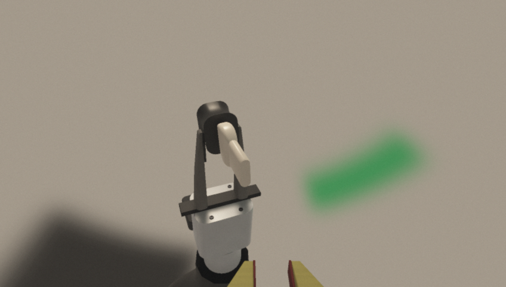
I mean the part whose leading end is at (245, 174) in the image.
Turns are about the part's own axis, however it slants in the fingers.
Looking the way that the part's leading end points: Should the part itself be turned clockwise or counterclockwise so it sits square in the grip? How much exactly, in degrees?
4 degrees counterclockwise
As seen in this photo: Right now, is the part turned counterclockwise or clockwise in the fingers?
Counterclockwise
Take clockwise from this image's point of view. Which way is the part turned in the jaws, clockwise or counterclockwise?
Counterclockwise
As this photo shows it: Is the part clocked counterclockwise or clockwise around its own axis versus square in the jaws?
Counterclockwise
